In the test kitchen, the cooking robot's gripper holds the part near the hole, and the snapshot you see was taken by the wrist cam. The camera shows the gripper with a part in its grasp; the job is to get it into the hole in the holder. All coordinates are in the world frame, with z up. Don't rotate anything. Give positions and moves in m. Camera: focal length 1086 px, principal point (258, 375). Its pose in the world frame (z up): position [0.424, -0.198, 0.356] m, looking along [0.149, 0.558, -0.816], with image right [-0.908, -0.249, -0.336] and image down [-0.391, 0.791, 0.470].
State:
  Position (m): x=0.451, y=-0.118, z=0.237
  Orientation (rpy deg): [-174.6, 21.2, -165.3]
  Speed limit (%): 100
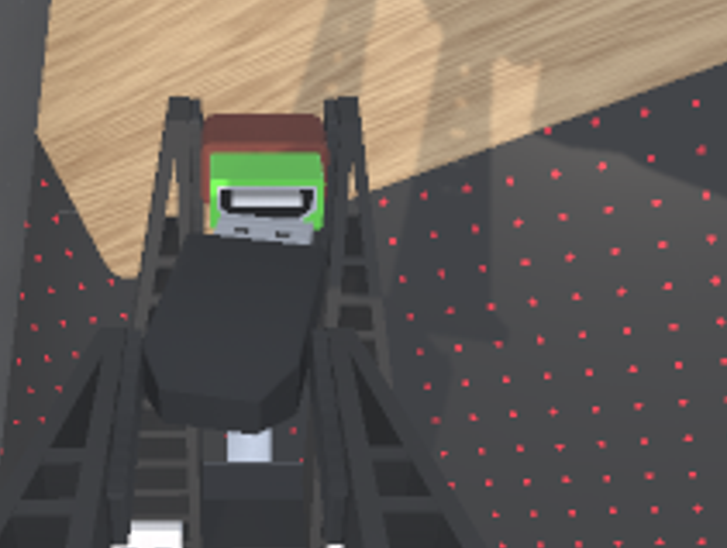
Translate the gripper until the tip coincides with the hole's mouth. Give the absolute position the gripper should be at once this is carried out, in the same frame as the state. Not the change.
x=0.455, y=-0.116, z=0.226
